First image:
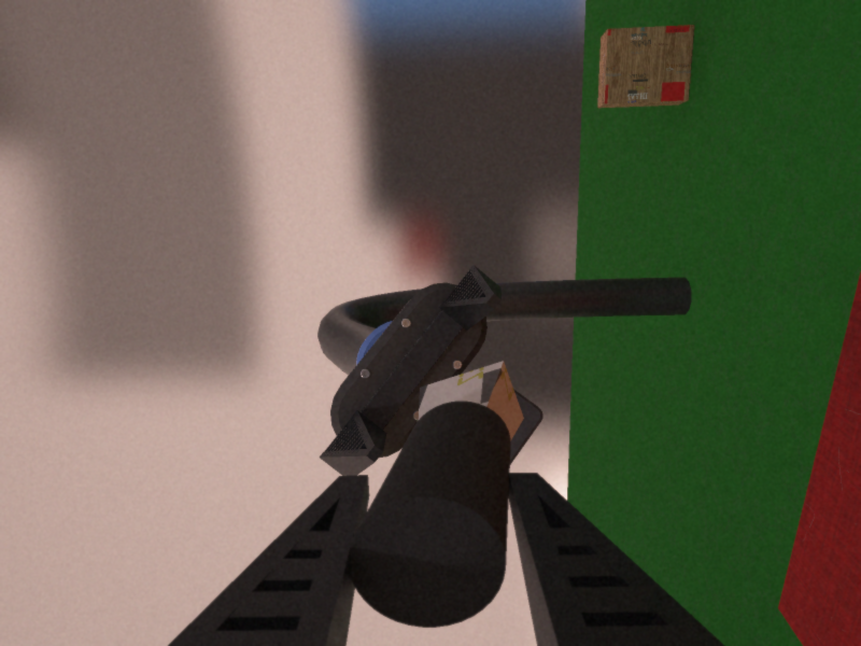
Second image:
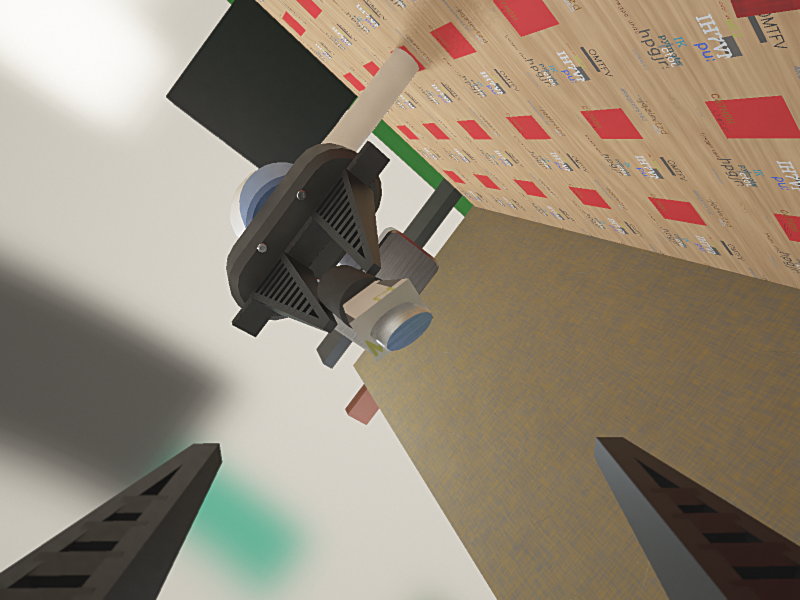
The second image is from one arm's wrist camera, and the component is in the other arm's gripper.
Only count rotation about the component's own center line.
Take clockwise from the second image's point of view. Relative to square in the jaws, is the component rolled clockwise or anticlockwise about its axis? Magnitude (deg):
19° clockwise
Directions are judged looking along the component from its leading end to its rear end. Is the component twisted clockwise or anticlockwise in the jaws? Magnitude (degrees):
19° clockwise
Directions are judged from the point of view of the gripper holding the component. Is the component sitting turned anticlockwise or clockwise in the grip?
Anticlockwise
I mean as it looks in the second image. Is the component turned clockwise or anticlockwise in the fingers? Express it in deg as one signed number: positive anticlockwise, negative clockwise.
-19
